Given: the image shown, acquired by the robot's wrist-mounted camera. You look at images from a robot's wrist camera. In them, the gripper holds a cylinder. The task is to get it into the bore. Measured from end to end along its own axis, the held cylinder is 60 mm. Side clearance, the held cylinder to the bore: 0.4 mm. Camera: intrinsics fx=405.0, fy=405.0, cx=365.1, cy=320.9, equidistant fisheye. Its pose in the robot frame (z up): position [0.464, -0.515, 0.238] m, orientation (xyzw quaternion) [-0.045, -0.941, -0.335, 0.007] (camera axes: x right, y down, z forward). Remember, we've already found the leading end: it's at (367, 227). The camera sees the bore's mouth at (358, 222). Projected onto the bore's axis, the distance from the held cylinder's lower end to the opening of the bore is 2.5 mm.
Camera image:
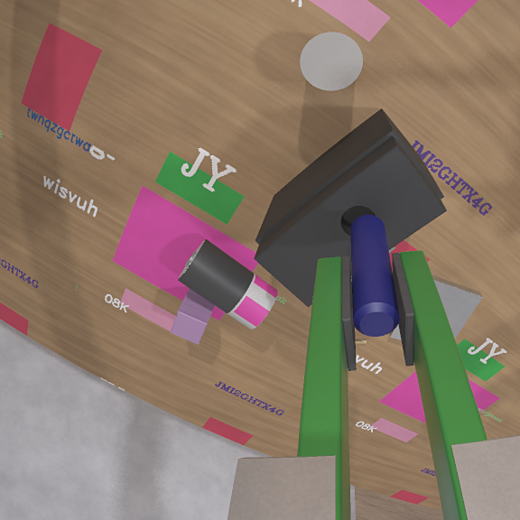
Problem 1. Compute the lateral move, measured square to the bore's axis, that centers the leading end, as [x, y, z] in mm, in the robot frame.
[3.6, -1.7, 0.0]
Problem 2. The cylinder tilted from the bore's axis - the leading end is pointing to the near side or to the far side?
Near side
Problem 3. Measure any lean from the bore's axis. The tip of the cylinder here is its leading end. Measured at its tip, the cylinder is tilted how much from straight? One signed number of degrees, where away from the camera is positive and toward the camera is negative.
-3°
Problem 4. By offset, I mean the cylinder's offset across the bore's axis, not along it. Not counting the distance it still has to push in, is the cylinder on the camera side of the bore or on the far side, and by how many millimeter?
On the far side, 1.7 mm.
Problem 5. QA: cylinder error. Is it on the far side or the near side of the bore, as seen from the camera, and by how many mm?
Far side, 1.7 mm
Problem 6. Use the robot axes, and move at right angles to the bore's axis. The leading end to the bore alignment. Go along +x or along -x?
+x
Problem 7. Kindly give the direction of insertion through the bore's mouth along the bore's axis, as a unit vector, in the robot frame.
[0.00, 0.00, -1.00]
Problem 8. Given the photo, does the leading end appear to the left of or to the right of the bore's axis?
Right
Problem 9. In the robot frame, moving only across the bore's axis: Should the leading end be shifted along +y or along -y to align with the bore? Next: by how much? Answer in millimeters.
1.7 mm -y
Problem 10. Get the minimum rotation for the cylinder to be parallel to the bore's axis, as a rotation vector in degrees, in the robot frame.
[3, 0, 0]
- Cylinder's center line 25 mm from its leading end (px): (370, 260)
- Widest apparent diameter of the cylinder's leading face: 25 px
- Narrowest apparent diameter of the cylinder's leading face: 21 px
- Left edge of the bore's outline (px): (340, 223)
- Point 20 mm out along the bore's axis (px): (360, 243)
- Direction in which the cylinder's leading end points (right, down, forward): [-0.04, -0.67, 0.74]
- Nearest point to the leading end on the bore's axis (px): (358, 224)
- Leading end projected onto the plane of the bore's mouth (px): (367, 224)
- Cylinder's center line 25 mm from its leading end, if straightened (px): (370, 256)
